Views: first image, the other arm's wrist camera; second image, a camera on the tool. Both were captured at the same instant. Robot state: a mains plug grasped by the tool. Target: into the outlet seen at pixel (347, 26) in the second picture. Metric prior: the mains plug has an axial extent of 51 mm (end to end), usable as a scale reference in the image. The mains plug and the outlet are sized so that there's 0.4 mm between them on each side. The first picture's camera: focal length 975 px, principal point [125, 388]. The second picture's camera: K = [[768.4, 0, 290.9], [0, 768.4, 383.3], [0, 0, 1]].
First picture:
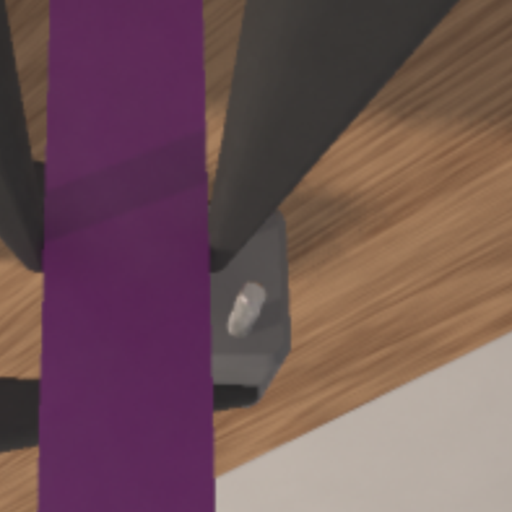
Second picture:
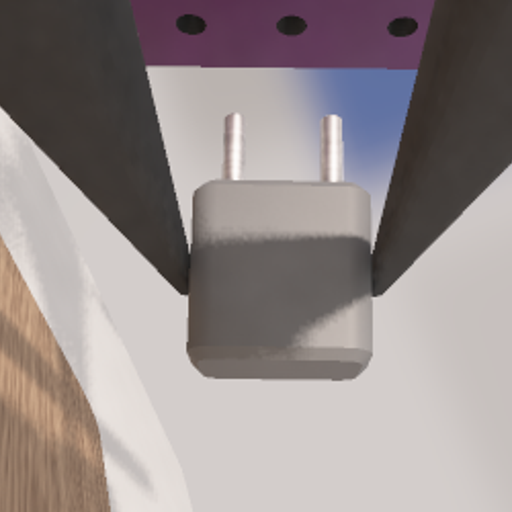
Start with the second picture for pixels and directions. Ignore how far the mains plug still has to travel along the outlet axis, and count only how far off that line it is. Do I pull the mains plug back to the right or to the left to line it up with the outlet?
right
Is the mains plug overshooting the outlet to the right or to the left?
left
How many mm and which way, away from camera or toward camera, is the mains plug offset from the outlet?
21.8 mm away from the camera.
